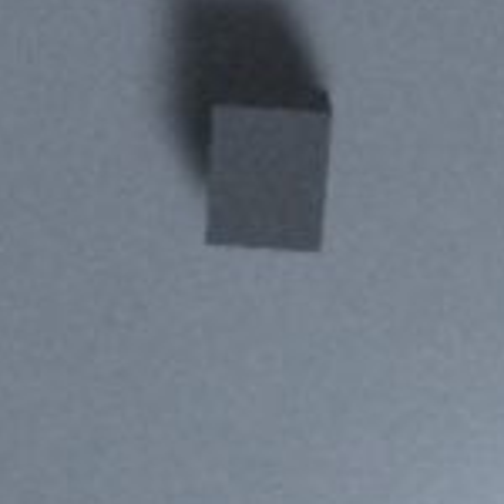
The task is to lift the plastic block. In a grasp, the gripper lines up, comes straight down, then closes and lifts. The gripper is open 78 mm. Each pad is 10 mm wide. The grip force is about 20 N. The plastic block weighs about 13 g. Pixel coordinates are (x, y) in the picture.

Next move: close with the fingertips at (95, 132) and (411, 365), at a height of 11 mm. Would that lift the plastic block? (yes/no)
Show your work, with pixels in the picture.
Way in: clear.
The fingers overlap it by 15 mm from their tips.
They meet a corner or a slope.
That's too steep for friction to hold.
Answer: no
